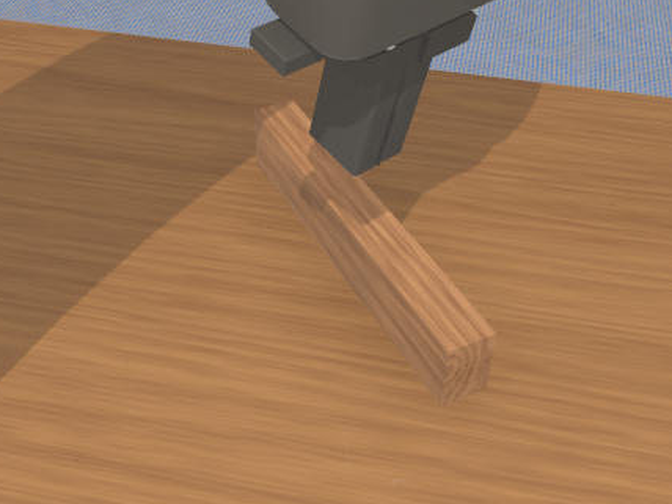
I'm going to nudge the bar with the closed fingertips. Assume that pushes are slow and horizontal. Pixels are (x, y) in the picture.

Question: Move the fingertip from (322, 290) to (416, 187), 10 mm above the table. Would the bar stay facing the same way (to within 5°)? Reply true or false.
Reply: false
